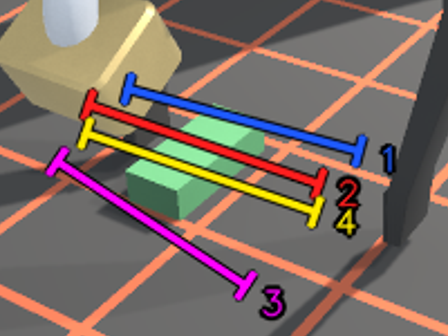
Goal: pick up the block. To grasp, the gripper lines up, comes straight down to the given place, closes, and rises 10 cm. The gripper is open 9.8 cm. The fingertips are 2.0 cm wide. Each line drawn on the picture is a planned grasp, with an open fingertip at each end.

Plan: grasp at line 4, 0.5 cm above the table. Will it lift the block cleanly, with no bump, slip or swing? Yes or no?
Yes
